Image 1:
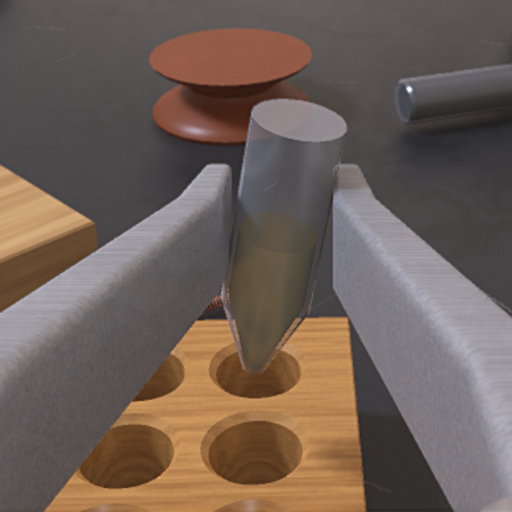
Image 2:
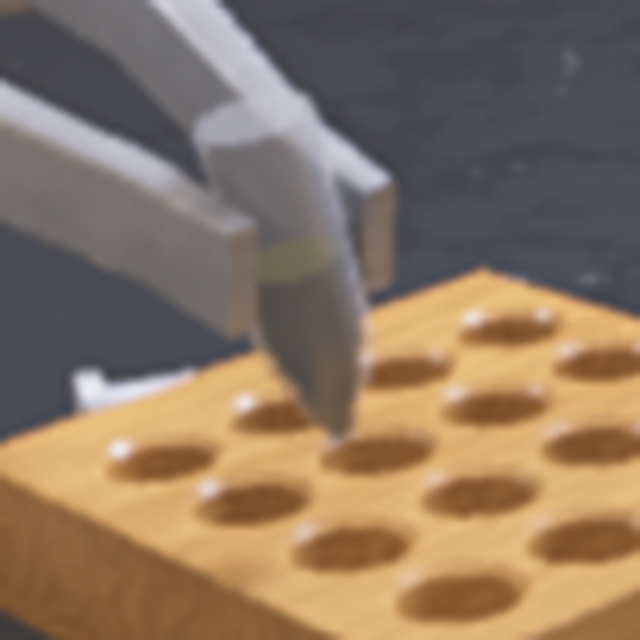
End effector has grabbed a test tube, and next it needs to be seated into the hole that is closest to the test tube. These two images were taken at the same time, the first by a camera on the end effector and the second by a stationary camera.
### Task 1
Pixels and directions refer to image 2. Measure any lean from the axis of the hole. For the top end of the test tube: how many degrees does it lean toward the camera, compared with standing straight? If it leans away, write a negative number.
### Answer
+5.6°
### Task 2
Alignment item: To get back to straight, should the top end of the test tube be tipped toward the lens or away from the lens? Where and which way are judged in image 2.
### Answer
The top end should be tipped 5.6° away from the lens.
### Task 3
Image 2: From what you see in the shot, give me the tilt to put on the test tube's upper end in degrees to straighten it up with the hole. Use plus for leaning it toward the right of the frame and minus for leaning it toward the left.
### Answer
8.7°
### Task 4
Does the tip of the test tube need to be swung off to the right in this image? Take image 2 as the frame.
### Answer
No.
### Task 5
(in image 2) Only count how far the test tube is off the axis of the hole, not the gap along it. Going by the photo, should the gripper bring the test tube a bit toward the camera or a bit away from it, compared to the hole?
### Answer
A bit away from the camera, 0.8 mm.
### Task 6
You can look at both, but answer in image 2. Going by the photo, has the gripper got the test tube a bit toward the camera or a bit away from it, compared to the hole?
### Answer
A bit toward the camera, 0.8 mm.
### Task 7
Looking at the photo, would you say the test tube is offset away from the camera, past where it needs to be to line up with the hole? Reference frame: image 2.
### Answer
No
